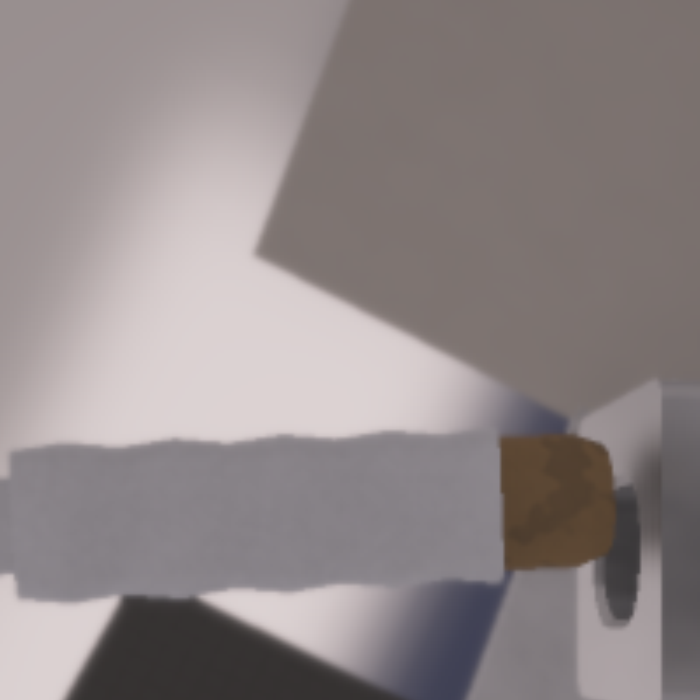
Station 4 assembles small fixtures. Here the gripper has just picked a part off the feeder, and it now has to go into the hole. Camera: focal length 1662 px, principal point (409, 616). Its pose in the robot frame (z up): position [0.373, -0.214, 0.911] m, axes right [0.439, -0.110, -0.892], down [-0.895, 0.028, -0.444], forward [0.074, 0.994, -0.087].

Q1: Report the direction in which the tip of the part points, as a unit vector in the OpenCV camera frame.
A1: [0.99, -0.05, 0.12]
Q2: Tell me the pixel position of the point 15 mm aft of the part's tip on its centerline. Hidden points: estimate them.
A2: (326, 511)
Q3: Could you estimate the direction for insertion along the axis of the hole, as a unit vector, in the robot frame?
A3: [0.44, 0.00, -0.90]
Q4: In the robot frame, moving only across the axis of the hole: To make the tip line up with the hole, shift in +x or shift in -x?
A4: -x
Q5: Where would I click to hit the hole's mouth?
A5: (615, 552)
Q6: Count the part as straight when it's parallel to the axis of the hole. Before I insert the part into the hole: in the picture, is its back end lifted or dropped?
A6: Dropped
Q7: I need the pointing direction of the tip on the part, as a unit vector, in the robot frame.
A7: [0.49, 0.01, -0.87]
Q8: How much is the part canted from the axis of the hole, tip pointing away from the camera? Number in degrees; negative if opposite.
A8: 0.9
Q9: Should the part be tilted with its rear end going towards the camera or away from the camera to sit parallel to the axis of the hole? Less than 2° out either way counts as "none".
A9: none
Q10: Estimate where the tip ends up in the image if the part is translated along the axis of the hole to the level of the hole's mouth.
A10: (621, 499)
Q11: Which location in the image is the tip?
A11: (596, 499)
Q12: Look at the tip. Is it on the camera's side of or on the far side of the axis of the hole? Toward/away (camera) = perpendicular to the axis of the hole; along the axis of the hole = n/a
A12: Camera's side
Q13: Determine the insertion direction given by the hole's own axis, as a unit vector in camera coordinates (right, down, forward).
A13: [0.99, 0.00, 0.11]
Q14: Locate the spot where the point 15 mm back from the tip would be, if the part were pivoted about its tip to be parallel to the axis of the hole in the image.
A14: (326, 497)
